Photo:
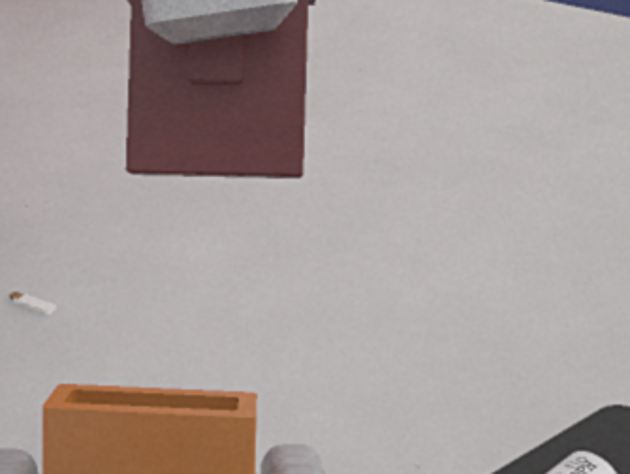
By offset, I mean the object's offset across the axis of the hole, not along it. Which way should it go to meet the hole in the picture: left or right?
Left
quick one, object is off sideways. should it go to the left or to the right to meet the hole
to the left
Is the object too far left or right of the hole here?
right
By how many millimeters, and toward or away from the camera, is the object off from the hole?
1.0 mm toward the camera.
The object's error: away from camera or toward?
Toward the camera.
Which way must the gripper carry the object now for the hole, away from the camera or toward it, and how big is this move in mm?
Away from the camera, 1.0 mm.
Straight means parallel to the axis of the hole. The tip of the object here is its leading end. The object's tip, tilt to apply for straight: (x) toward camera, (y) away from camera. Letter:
y
